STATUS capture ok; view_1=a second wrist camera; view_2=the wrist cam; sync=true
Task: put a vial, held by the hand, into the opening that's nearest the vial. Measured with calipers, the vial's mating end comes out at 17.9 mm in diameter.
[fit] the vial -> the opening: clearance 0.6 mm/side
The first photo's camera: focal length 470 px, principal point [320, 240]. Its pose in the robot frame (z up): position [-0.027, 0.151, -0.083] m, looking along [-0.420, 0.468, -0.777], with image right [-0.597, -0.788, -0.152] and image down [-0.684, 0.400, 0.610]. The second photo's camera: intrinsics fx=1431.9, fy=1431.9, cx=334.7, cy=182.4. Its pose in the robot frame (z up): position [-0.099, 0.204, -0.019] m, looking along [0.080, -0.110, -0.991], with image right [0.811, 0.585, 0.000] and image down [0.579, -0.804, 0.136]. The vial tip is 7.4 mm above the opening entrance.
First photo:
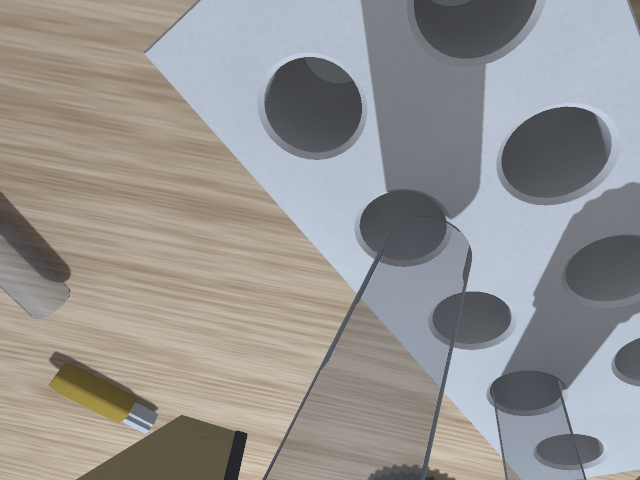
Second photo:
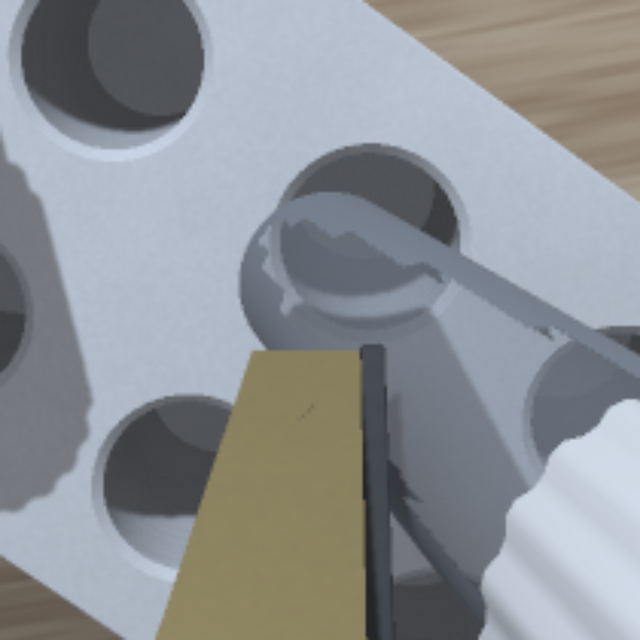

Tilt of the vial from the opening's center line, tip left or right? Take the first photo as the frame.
right

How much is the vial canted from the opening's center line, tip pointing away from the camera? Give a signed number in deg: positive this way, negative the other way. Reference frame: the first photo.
6
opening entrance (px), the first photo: [402, 230]
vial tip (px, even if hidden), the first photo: [427, 251]
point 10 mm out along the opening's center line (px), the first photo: [401, 259]
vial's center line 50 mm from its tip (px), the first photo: [350, 466]
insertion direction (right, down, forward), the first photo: [0.15, -0.61, 0.78]
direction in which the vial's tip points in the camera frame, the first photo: [0.37, -0.52, 0.77]
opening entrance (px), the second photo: [370, 244]
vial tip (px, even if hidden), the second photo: [324, 278]
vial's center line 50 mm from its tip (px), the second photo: [495, 427]
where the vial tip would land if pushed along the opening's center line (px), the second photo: [325, 264]
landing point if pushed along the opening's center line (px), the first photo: [426, 230]
